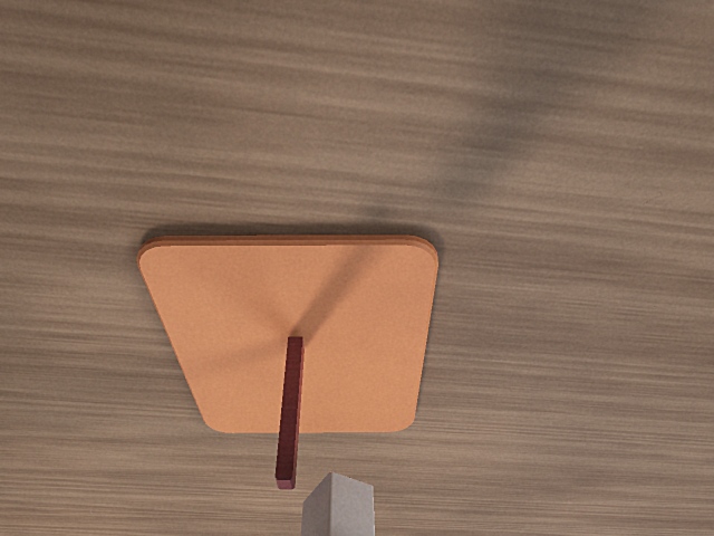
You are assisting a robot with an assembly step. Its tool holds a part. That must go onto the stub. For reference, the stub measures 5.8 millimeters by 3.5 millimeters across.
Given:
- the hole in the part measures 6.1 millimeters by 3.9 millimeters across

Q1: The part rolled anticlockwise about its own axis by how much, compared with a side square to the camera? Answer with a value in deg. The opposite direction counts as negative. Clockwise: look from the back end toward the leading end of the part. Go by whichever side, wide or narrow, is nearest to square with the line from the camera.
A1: -28
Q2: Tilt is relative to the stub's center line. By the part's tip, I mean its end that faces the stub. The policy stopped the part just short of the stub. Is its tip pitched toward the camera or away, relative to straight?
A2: Its tip is pitched away from the camera.
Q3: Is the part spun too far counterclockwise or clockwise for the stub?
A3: Clockwise
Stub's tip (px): (285, 485)
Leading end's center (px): (337, 493)
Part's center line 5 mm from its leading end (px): (337, 516)
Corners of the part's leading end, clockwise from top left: (330, 469), (374, 484), (344, 516), (301, 502)
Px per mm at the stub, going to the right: 5.0
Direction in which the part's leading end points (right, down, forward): [-0.02, -0.57, 0.82]
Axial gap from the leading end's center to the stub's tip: 2 mm
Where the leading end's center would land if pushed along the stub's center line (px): (337, 484)
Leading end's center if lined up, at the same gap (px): (284, 493)
